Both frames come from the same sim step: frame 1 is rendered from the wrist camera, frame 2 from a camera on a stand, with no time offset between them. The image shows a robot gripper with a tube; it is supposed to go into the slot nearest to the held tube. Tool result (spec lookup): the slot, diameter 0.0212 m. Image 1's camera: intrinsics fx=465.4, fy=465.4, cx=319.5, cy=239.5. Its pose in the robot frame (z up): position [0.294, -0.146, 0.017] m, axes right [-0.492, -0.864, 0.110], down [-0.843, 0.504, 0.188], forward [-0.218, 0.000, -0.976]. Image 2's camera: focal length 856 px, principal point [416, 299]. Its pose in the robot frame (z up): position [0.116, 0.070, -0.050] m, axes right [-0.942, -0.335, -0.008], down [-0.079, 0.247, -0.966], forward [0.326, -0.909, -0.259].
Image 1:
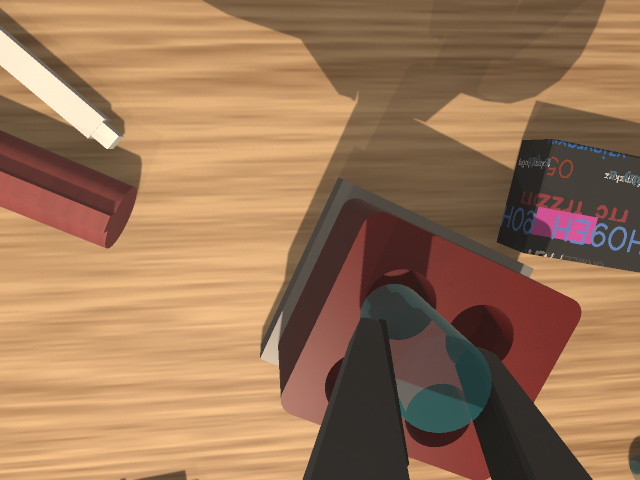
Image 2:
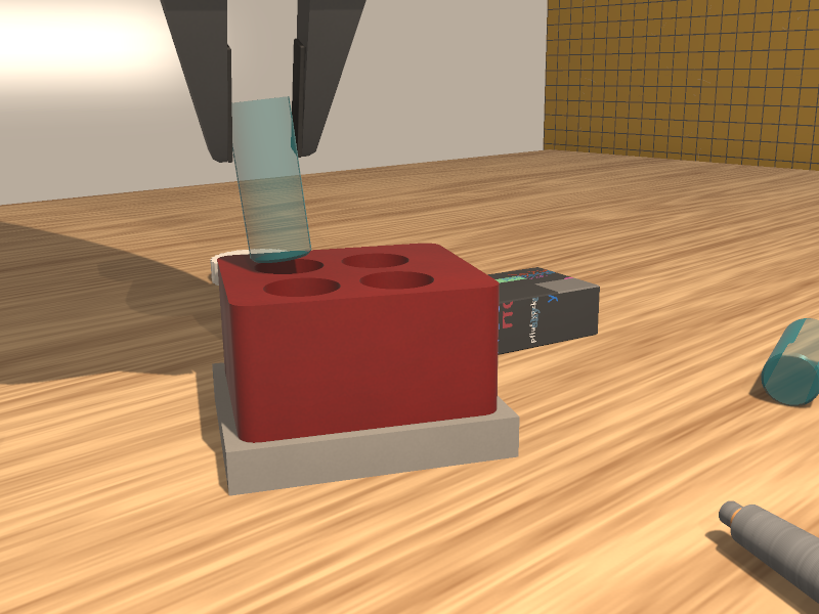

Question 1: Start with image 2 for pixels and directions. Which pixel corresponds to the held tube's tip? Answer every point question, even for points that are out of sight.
[281, 256]

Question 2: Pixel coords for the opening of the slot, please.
[288, 266]

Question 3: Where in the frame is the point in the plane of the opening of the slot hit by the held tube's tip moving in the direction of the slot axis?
[282, 268]

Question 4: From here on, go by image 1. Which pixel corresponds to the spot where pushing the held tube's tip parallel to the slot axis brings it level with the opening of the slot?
[388, 310]

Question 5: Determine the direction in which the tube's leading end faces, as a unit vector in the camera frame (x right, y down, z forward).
[-0.04, -0.11, 0.99]

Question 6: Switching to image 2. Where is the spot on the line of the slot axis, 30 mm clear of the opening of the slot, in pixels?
[284, 167]

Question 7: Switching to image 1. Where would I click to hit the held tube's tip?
[392, 315]

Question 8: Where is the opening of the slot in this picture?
[400, 305]

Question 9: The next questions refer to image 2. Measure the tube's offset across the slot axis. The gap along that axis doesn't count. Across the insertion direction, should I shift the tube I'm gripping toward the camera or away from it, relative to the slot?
I should shift it away from the camera.

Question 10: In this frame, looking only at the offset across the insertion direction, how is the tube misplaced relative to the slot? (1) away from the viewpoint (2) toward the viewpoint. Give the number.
2

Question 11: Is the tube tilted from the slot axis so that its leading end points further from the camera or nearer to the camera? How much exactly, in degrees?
2 degrees nearer

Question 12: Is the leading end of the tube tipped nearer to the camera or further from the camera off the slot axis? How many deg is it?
2 degrees nearer

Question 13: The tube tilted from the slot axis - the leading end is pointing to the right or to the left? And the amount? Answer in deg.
6 degrees right

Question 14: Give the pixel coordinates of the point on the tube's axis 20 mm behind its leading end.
[271, 190]

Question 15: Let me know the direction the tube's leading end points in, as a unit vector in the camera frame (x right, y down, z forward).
[0.11, 0.96, 0.24]
